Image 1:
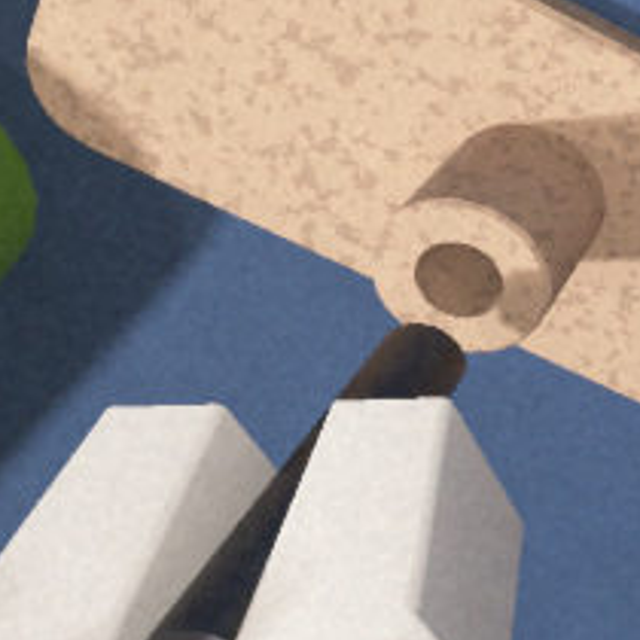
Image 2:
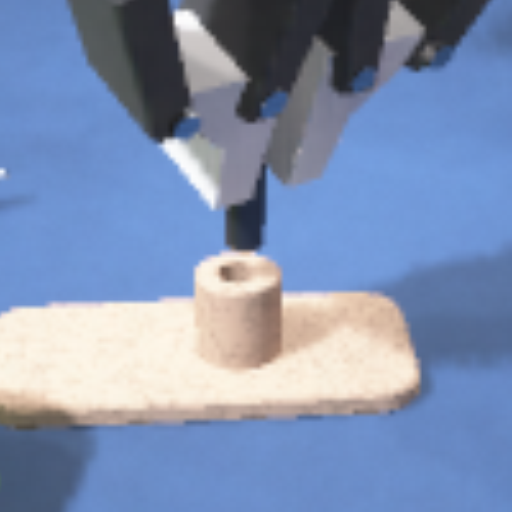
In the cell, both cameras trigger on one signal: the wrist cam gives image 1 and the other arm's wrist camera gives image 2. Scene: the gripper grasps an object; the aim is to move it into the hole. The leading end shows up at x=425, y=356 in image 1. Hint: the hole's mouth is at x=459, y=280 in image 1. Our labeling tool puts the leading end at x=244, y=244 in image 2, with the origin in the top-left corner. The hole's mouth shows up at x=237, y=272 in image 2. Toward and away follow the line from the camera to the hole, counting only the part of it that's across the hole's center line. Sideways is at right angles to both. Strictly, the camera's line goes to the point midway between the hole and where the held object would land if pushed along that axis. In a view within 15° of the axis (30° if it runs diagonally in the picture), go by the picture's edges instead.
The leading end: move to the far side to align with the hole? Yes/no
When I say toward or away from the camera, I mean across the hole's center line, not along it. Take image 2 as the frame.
yes
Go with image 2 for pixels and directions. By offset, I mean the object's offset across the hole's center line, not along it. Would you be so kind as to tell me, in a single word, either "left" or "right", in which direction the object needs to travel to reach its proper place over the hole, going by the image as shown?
left
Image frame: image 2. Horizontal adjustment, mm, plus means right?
-1.2 mm
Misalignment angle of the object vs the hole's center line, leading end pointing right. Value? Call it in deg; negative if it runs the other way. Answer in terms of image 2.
-1
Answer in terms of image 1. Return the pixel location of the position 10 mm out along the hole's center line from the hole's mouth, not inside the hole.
x=400, y=354
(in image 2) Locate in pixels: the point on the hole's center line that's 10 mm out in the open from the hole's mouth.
x=236, y=217
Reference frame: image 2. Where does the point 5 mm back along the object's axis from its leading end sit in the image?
x=244, y=216
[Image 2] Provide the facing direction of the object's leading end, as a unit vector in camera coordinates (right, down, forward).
[0.02, 0.91, 0.42]
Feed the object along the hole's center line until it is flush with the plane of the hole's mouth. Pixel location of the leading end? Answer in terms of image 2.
x=245, y=279
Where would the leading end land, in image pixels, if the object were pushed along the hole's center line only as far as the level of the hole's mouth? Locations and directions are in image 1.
x=460, y=309
